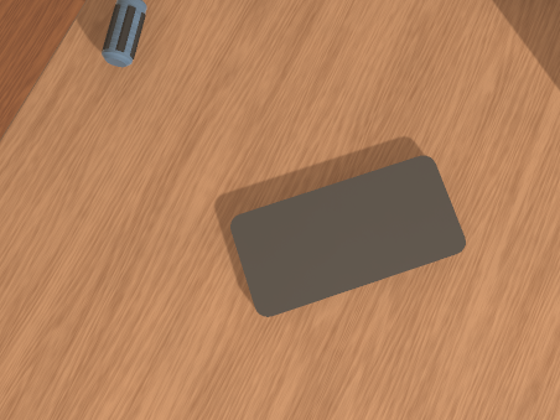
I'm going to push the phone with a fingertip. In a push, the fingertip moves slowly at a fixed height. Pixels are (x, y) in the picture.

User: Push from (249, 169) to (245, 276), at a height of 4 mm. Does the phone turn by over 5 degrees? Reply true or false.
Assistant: true
